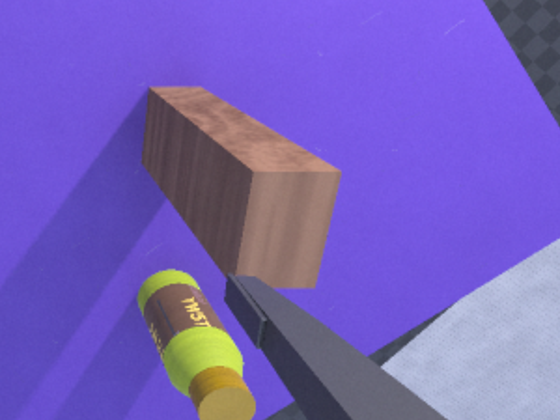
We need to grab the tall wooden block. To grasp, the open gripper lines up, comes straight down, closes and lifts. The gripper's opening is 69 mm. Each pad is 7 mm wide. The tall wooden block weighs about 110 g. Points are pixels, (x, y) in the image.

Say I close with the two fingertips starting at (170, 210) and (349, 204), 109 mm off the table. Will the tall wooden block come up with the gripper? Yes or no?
Yes
